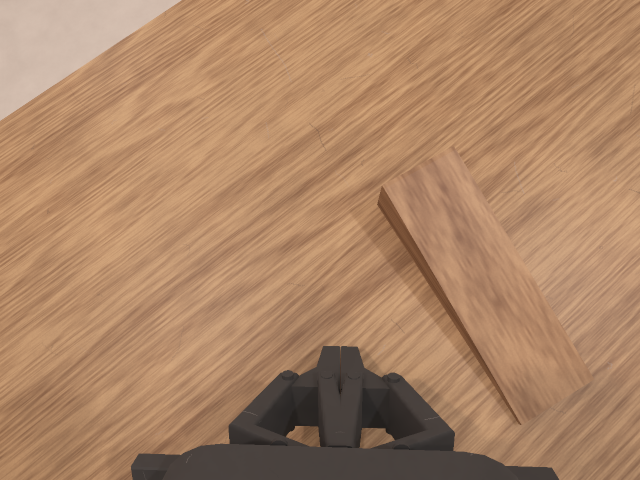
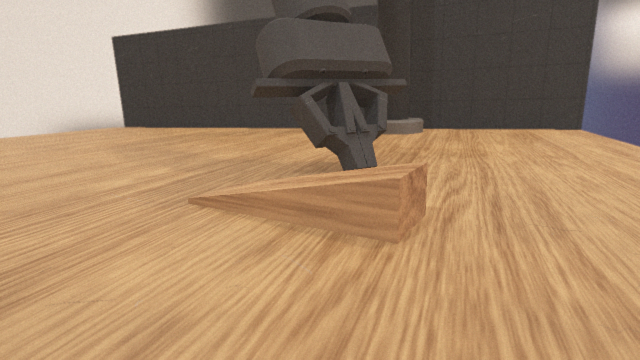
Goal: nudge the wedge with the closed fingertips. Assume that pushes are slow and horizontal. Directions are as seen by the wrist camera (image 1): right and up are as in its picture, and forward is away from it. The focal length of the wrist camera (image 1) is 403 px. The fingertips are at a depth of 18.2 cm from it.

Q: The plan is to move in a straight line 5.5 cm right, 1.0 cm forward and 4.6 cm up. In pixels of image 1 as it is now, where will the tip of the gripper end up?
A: (453, 260)

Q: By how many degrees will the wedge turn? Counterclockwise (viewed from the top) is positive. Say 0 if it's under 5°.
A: 0

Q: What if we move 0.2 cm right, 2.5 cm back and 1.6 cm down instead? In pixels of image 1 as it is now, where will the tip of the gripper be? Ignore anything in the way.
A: (348, 424)
